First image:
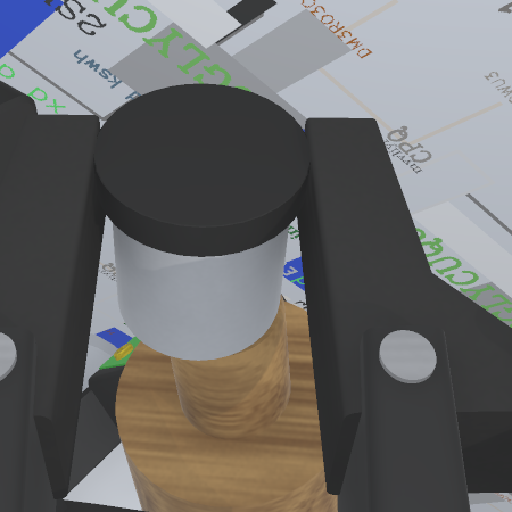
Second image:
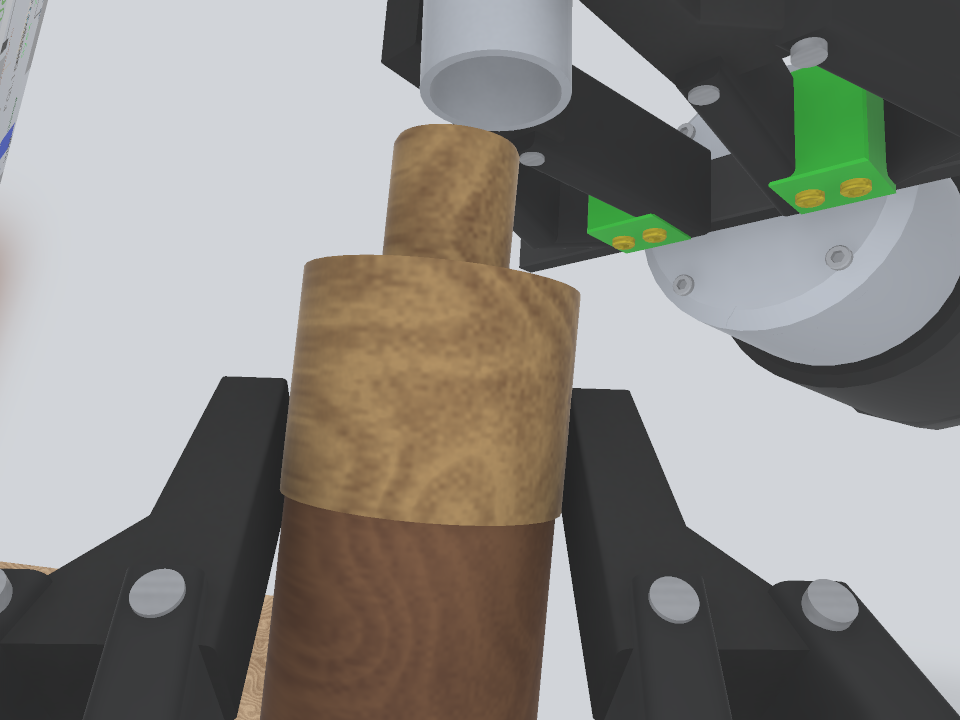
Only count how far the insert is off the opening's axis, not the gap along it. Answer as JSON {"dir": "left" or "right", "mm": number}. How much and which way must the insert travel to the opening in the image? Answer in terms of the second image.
{"dir": "right", "mm": 4.9}

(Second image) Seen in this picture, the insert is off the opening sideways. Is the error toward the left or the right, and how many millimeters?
Toward the left, 4.9 mm

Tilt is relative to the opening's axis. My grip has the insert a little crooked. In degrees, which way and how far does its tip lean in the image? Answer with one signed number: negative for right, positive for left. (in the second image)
-4°

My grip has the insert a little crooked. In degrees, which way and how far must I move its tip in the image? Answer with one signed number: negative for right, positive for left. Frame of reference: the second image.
4°

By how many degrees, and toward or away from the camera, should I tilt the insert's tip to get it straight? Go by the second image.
6 degrees, away from the camera.
